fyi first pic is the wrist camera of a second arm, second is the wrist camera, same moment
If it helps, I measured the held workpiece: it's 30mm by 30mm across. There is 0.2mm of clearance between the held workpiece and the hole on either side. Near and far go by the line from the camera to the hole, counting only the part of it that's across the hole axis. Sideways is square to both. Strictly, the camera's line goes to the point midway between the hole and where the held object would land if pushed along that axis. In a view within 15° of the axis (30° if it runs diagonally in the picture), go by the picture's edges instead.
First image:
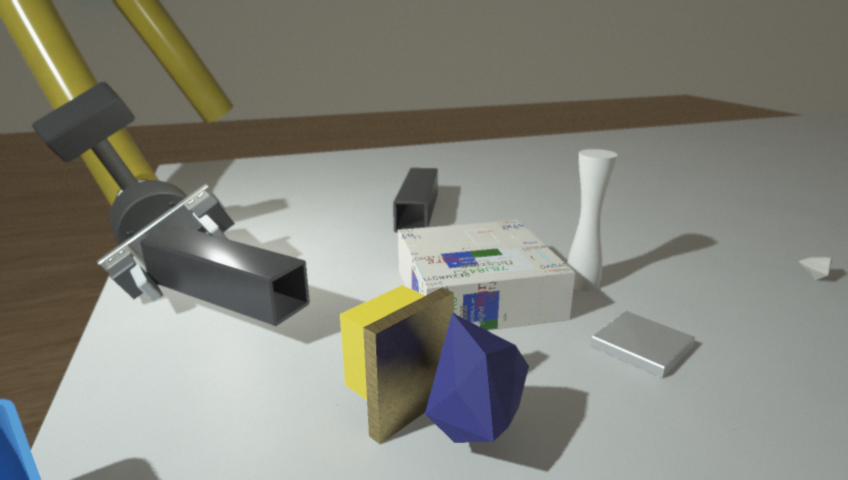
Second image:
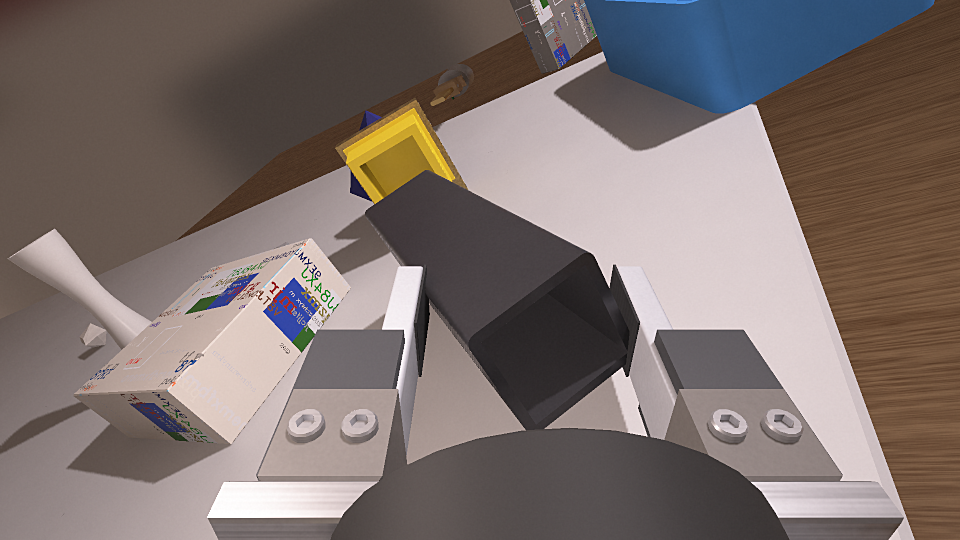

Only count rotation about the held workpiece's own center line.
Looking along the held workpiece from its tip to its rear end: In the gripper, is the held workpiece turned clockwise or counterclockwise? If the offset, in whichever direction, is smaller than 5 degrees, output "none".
clockwise
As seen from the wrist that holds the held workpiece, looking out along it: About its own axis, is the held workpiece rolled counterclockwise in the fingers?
yes
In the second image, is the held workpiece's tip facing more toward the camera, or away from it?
away
